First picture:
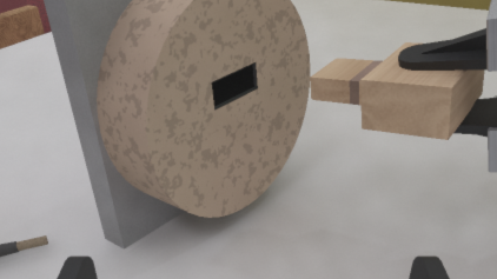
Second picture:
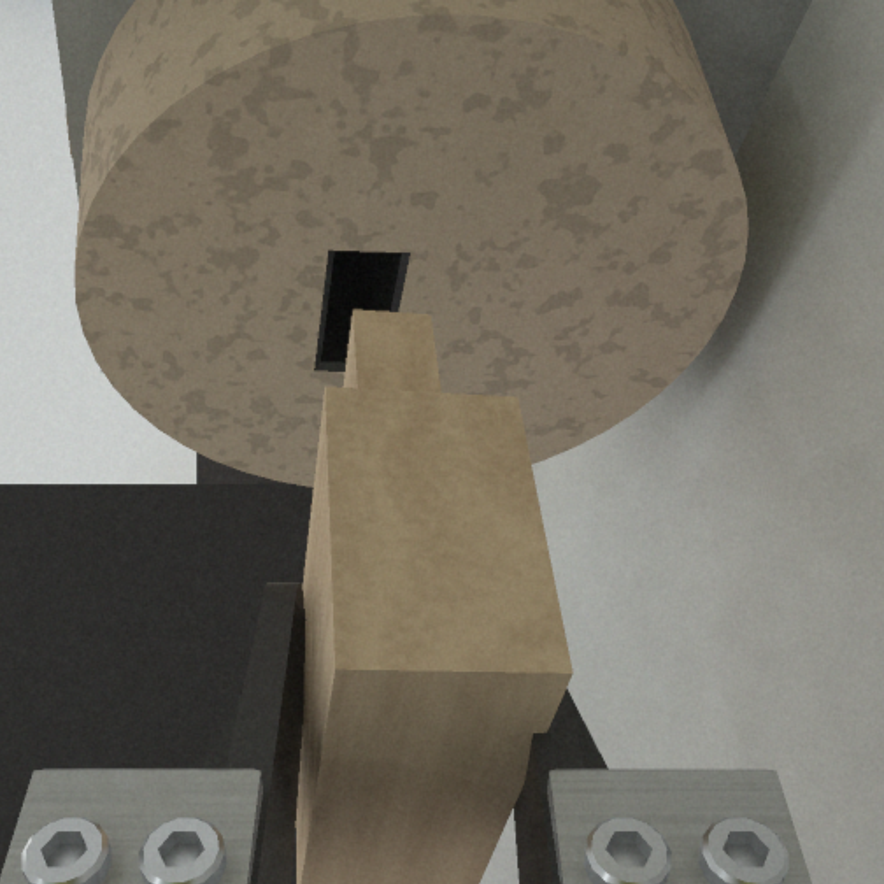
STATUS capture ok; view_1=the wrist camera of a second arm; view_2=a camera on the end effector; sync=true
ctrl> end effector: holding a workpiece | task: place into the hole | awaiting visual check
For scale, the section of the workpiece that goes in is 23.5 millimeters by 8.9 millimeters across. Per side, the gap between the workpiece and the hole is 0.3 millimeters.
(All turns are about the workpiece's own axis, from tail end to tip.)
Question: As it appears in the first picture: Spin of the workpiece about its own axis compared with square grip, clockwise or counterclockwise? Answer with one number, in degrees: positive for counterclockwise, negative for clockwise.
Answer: -8
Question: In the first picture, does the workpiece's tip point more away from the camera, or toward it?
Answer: Away
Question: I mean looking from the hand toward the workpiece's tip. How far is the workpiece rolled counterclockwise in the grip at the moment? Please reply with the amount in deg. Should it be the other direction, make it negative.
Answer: -8
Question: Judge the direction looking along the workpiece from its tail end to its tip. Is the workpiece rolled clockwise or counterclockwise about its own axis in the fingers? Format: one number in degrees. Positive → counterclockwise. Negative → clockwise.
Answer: -8
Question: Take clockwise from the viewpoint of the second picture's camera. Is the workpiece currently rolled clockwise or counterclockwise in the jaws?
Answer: Clockwise
